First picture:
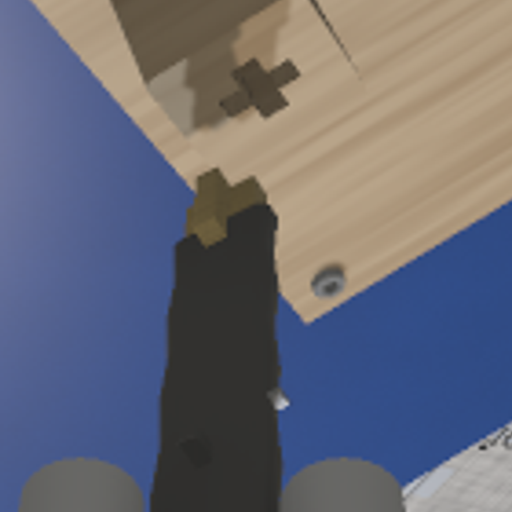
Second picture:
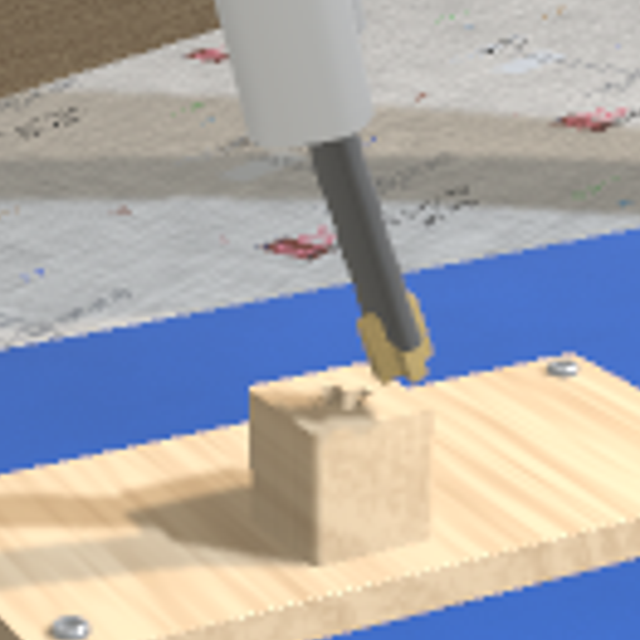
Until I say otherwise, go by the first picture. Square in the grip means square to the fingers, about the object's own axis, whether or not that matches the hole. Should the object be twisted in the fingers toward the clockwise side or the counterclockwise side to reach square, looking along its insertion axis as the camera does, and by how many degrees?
the clockwise side, 30.3 degrees
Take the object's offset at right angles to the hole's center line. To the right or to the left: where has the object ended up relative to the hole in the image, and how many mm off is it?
To the left, 7 mm
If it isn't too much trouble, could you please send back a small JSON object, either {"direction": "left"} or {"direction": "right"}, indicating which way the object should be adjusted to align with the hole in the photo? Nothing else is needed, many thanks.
{"direction": "right"}
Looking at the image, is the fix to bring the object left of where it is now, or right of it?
The fix is to bring it right.
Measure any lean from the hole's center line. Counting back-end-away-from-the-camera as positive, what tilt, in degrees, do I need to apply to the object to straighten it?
21.0 degrees
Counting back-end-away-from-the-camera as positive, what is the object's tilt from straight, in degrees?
-21.0 degrees
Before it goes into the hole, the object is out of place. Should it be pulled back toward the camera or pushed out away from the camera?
Pulled back
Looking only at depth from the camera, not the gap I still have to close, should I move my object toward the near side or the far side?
Toward the near side.
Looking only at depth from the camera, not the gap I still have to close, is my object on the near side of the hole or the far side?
It's on the far side.
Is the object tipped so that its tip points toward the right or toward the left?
Its tip points toward the right.
